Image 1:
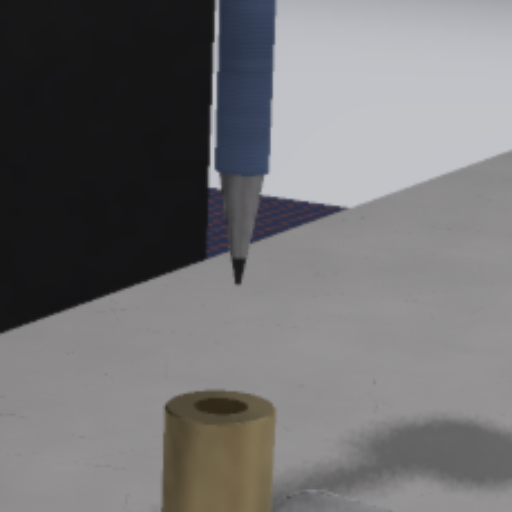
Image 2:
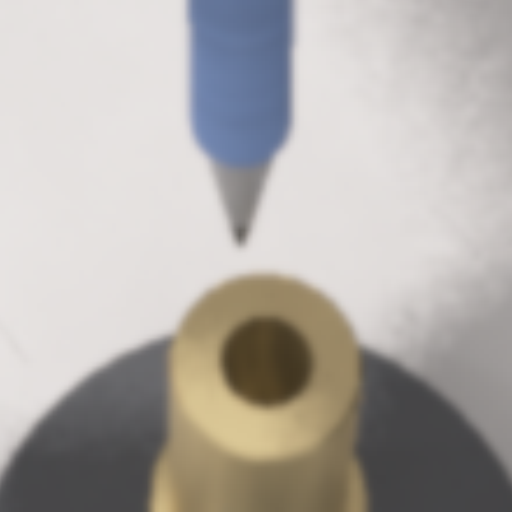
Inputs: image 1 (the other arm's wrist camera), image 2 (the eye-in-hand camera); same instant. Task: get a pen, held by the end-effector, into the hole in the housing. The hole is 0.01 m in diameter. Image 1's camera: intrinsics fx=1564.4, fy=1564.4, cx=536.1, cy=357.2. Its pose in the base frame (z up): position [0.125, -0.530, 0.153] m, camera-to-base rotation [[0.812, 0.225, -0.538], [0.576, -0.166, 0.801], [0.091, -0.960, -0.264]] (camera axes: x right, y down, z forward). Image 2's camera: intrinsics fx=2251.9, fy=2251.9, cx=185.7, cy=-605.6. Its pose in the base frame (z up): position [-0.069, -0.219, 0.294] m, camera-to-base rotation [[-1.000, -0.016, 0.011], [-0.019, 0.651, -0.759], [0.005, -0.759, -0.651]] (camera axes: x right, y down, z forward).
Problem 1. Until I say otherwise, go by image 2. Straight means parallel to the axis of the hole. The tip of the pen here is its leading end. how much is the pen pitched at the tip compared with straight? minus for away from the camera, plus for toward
+2°

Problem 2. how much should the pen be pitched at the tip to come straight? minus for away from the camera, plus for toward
-2°

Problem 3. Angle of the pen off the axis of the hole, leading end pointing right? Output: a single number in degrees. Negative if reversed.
1
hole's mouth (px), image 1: (220, 406)
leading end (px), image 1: (238, 284)
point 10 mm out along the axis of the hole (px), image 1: (222, 354)
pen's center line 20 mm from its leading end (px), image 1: (241, 175)
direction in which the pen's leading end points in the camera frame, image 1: [-0.09, 0.95, 0.30]
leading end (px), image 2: (240, 243)
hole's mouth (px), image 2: (266, 361)
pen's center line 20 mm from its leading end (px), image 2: (240, 127)
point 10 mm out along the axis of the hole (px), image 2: (269, 314)
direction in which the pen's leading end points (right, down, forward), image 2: [0.01, 0.78, 0.63]
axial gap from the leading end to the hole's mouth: 23.8 mm
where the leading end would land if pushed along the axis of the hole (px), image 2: (236, 360)
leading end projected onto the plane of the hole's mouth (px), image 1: (232, 410)

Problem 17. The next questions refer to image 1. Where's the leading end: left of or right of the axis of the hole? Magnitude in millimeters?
2.2 mm right
